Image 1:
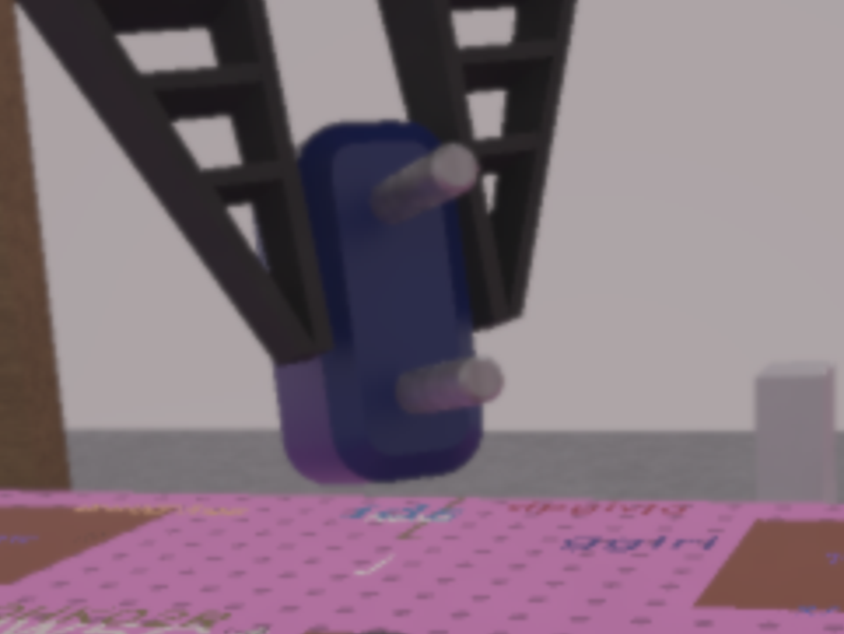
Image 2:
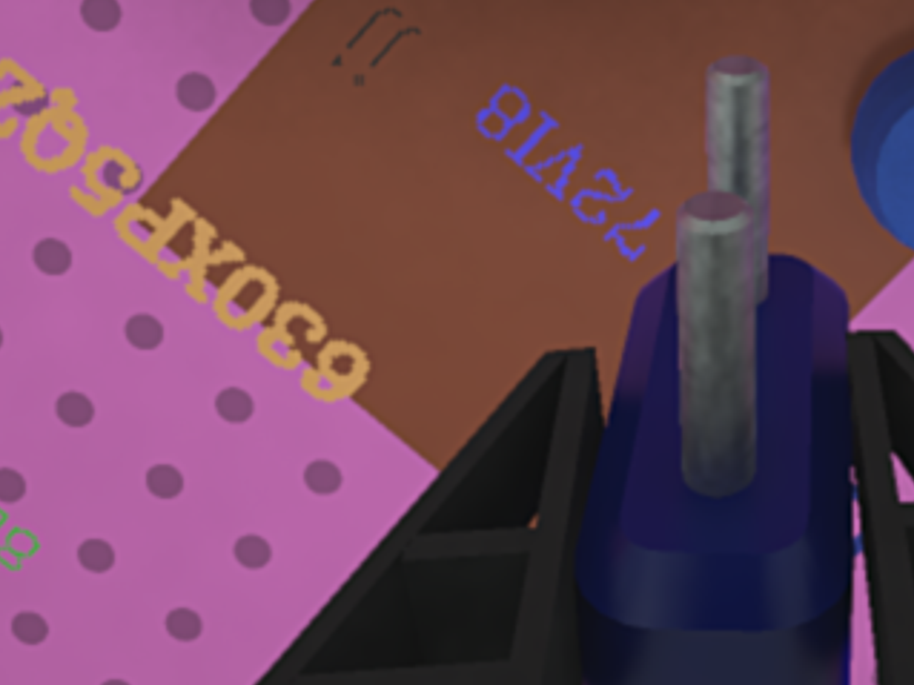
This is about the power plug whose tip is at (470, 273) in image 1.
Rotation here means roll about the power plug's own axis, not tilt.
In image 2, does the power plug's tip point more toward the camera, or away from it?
Toward
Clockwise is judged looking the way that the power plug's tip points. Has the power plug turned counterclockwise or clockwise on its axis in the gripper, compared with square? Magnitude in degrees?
4 degrees counterclockwise
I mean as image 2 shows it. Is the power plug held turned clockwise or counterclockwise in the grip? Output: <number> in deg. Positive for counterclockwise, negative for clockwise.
-4
